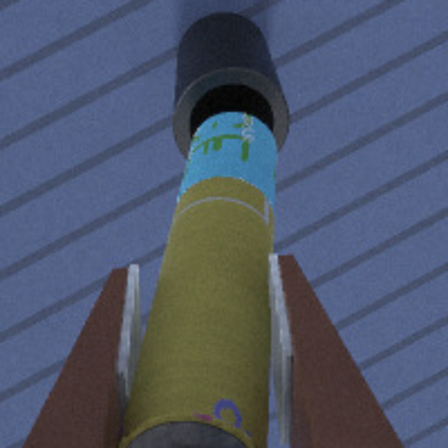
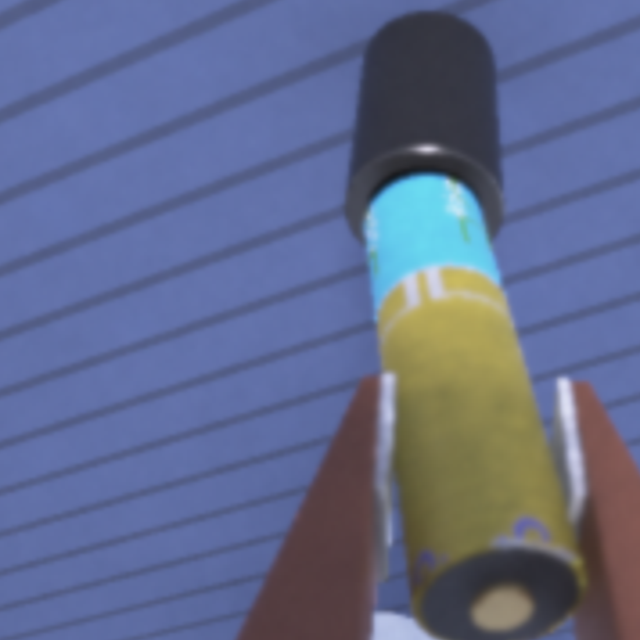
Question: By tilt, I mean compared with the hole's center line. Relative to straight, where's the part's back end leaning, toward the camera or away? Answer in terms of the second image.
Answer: It's leaning toward the camera.

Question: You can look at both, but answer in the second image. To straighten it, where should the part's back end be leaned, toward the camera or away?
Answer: It should be leaned away from the camera.

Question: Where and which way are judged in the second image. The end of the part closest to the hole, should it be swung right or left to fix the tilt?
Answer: It should be swung right.

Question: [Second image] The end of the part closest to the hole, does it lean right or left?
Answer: It leans left.

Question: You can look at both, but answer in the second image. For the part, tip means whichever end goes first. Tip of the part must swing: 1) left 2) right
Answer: 2

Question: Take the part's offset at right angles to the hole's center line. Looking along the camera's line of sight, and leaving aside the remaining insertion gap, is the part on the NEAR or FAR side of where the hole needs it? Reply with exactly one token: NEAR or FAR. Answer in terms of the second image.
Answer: NEAR
